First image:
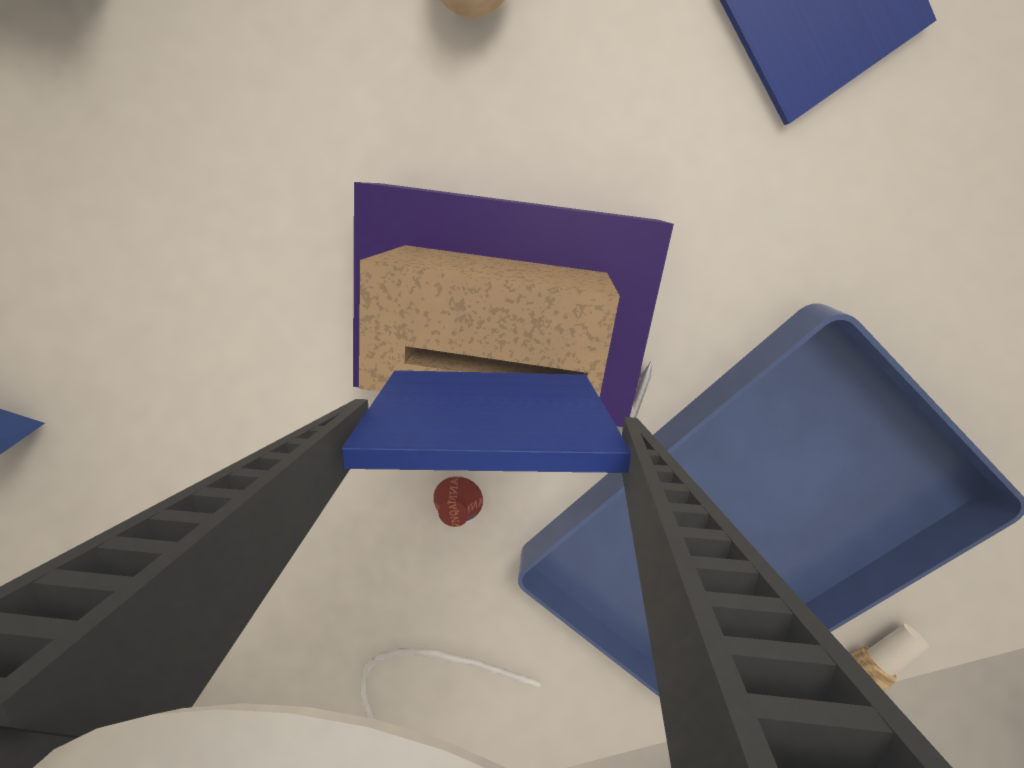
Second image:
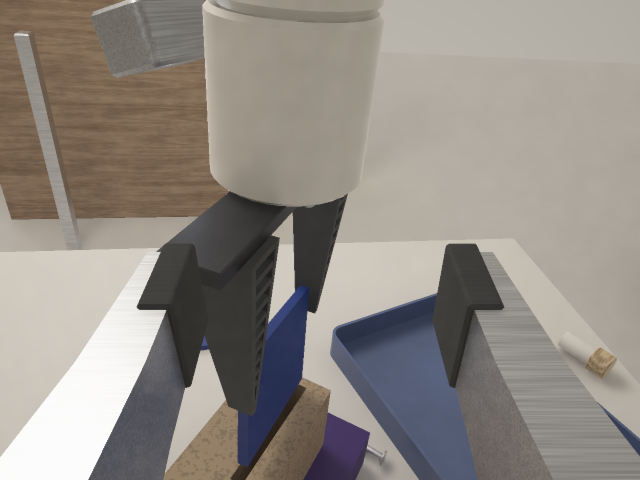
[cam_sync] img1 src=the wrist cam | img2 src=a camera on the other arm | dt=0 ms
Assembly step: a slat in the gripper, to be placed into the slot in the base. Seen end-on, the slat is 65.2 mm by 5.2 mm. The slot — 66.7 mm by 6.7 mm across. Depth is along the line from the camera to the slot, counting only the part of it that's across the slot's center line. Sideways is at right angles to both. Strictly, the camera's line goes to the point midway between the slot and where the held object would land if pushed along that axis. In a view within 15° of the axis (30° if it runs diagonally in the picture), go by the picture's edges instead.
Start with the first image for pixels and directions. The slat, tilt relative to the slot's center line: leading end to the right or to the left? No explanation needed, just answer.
left
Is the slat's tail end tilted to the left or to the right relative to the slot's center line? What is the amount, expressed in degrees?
right, 5.8°
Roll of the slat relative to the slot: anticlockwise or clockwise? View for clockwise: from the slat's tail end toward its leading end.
anticlockwise
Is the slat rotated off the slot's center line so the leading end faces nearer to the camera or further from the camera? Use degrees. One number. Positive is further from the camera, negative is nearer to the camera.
5.3
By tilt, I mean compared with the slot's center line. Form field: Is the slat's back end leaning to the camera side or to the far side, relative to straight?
The back end leans 5.3° to the camera side.
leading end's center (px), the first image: (490, 379)
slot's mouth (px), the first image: (494, 368)
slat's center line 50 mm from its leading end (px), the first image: (489, 440)
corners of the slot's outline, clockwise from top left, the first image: (405, 346), (588, 372), (584, 390), (404, 363)
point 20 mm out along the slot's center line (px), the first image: (487, 388)
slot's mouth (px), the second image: (271, 429)
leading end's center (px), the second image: (273, 416)
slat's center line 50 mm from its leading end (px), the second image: (277, 338)
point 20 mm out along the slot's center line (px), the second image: (273, 405)
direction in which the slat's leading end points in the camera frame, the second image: [-0.08, 0.90, 0.44]
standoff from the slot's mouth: 11 mm
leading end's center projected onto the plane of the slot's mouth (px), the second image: (272, 429)
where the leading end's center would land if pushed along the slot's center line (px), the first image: (494, 369)
